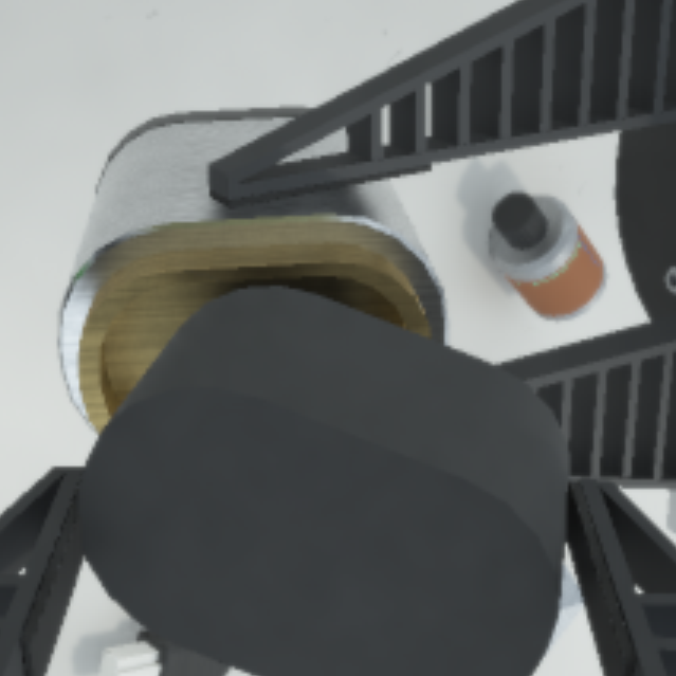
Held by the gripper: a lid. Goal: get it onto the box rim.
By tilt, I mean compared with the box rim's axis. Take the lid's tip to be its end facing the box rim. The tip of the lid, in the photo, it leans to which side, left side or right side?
right
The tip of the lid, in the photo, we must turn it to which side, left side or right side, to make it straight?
left
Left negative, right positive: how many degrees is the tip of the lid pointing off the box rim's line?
16°
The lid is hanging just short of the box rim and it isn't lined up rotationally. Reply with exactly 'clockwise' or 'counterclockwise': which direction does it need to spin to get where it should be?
counterclockwise
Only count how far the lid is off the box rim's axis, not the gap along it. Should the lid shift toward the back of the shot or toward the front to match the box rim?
Toward the front
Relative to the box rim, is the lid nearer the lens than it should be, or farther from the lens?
Farther
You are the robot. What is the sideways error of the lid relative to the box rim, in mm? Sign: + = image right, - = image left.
+11 mm
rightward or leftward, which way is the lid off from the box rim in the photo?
rightward
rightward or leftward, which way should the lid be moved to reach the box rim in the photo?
leftward
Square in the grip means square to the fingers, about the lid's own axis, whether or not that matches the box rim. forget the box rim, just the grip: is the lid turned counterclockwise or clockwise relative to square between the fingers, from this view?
clockwise
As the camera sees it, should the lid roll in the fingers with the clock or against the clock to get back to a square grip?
against the clock
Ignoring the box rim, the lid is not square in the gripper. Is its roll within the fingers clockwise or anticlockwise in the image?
Clockwise
